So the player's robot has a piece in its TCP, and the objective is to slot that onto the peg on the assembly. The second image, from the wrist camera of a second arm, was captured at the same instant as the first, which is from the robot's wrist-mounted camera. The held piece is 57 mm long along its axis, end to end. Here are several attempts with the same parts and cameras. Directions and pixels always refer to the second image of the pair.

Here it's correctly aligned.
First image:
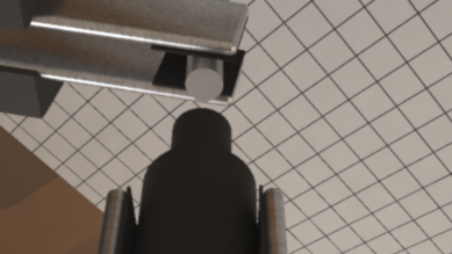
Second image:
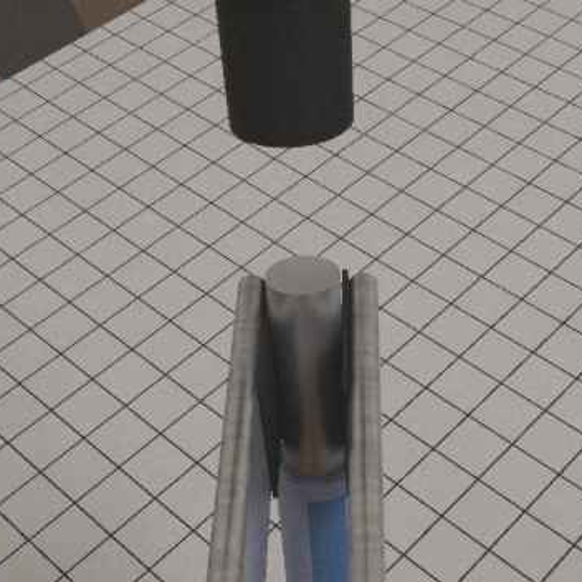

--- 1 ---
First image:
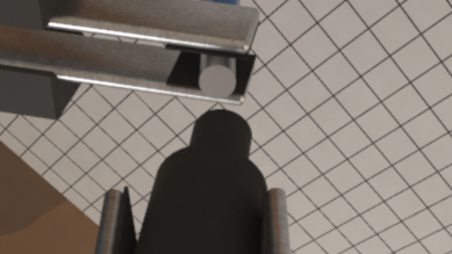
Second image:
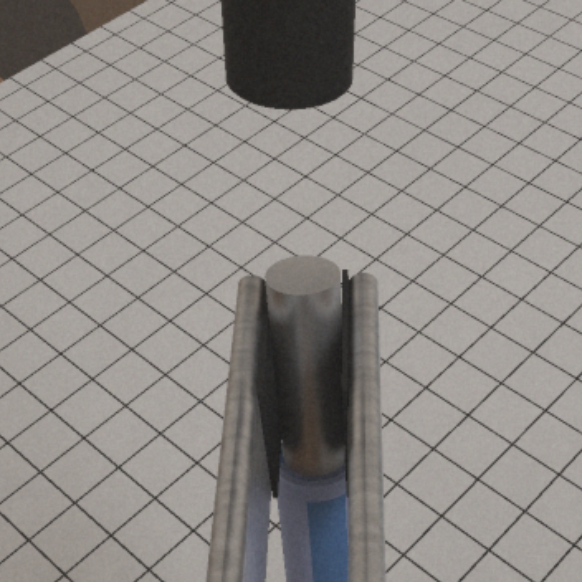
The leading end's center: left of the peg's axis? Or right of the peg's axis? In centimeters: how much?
right, 0.01 cm
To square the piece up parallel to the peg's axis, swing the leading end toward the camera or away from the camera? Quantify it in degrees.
toward, 6°
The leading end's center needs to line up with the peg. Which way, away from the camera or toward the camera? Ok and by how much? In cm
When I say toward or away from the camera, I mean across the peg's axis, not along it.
toward, 0.16 cm
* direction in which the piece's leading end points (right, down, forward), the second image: [-0.02, 0.68, 0.73]

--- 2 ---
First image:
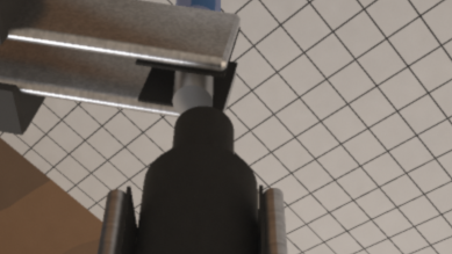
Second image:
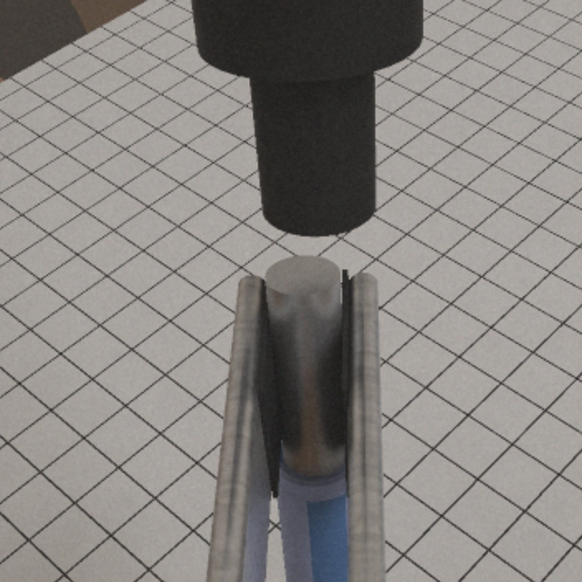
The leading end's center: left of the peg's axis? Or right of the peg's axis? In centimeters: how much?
right, 0.27 cm
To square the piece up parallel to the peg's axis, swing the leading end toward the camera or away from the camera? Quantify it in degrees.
toward, 1°
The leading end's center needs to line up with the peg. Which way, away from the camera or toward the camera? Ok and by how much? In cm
toward, 0.29 cm
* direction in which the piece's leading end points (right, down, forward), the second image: [0.04, 0.75, 0.66]

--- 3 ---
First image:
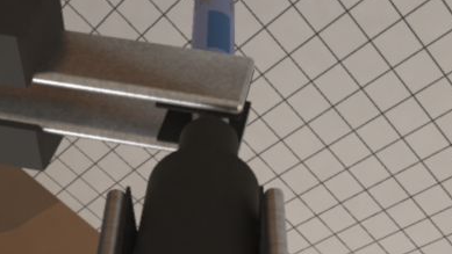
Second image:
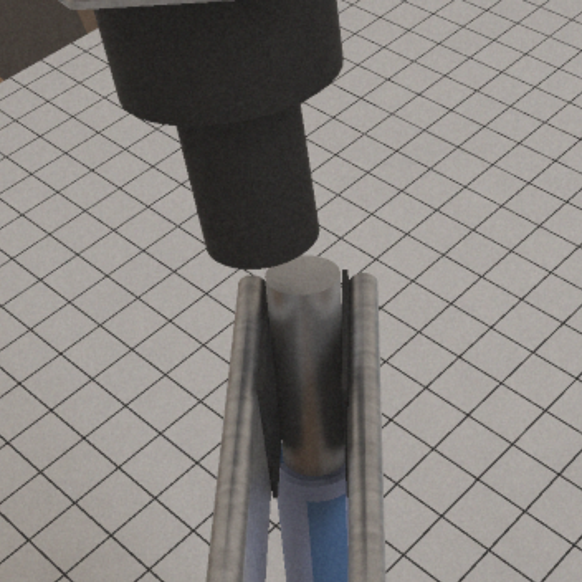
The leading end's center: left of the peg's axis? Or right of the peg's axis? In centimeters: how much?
left, 0.46 cm
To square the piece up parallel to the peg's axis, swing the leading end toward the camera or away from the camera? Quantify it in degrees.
toward, 2°
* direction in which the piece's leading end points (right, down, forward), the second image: [0.12, 0.73, 0.68]
